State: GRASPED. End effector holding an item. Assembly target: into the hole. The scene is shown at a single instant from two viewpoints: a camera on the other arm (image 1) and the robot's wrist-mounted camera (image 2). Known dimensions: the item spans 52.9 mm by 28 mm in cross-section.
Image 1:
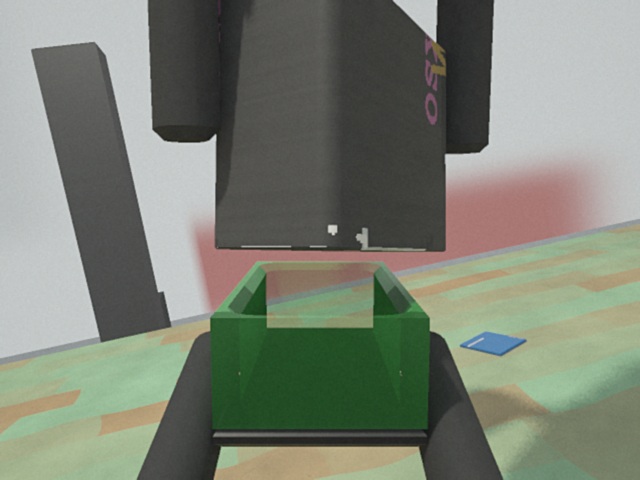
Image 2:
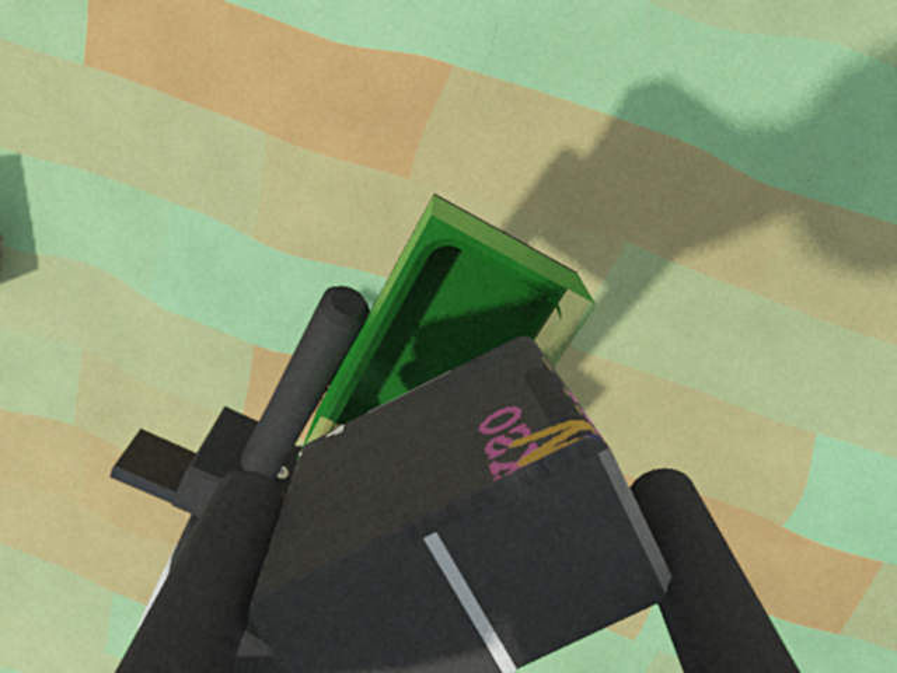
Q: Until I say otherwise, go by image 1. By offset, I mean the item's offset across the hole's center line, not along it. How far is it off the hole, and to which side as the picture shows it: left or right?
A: 5.5 mm to the right
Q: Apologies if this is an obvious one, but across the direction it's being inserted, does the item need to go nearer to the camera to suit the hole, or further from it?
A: further
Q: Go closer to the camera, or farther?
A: Farther.
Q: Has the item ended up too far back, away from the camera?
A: No
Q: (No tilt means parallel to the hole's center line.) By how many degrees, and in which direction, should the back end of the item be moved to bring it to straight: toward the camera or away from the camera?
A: 8°, toward the camera
